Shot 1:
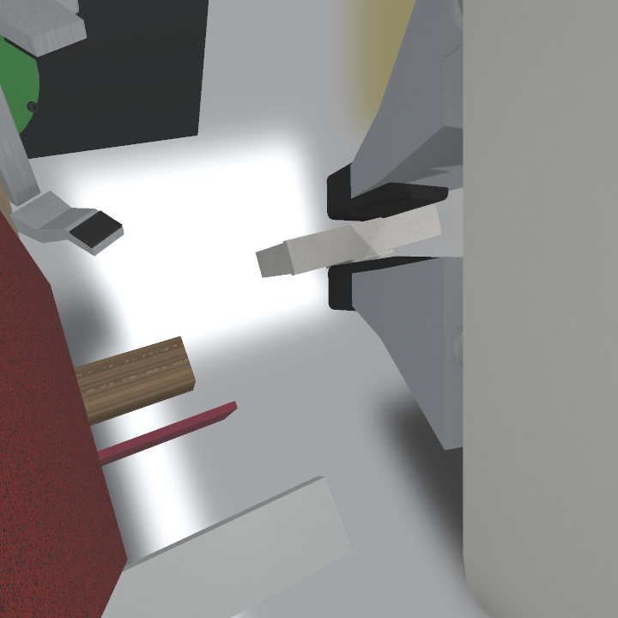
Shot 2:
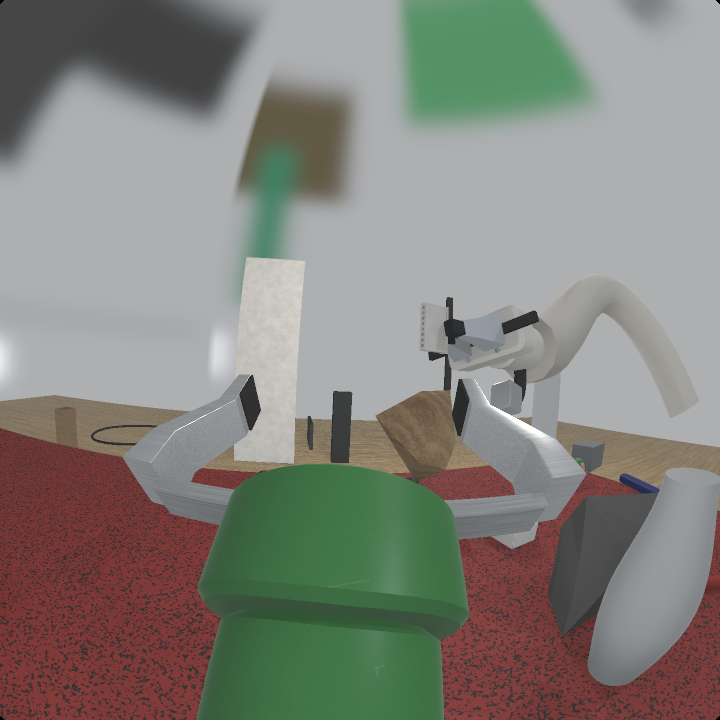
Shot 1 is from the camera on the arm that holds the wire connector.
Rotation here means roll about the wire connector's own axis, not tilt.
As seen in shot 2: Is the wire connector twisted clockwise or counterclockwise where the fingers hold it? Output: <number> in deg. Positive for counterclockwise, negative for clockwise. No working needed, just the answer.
-14
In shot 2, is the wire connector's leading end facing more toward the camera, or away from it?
toward
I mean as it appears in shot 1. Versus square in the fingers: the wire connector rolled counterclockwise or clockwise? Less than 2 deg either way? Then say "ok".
counterclockwise
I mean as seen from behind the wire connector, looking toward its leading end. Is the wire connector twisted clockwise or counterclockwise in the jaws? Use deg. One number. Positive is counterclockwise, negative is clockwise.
14
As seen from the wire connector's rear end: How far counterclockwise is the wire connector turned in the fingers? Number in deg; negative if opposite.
14
